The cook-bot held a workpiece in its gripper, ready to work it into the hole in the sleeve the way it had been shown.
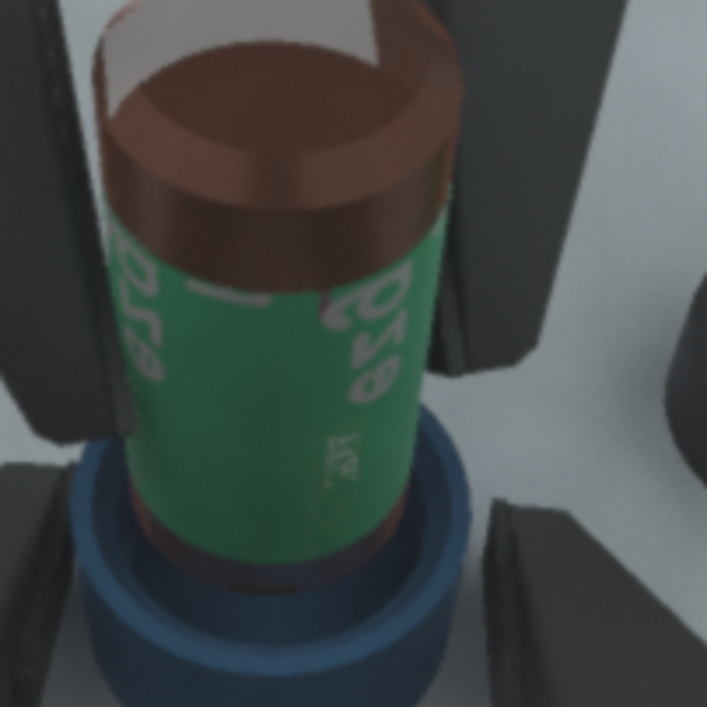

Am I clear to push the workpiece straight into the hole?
Yes. It's lined up and straight, so slide it straight in.
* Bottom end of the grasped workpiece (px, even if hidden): [268, 493]
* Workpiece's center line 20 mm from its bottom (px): [272, 319]
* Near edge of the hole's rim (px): [269, 634]
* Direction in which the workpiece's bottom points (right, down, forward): [-0.05, 0.53, 0.85]
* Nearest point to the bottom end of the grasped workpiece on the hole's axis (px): [272, 492]
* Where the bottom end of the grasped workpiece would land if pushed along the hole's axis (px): [268, 500]
